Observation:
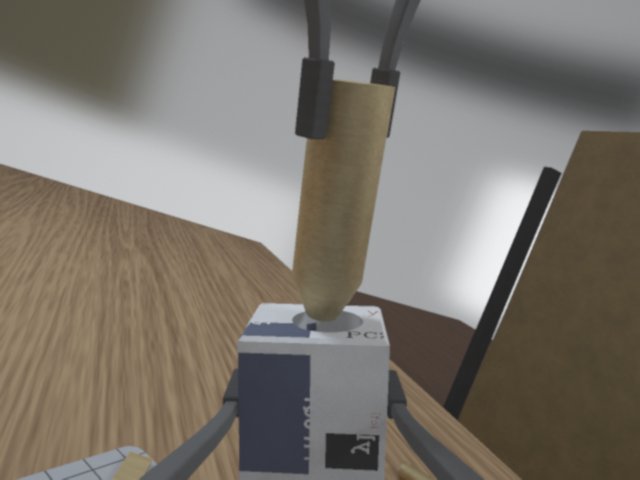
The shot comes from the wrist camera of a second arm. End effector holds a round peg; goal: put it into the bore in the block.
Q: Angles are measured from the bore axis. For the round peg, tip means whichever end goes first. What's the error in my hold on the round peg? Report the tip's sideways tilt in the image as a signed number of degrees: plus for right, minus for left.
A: -6°
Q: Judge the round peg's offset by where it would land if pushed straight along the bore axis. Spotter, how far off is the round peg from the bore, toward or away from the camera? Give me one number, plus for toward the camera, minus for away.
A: -1.7 mm
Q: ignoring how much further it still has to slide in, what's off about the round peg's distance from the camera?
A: it's too far
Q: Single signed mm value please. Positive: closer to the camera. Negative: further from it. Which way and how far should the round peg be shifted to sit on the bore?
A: 1.7
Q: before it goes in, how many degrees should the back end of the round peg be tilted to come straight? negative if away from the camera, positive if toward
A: -11°
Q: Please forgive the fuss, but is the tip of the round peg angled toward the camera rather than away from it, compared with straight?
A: No
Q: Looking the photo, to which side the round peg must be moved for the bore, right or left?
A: Right
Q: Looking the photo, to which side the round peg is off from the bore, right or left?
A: Left
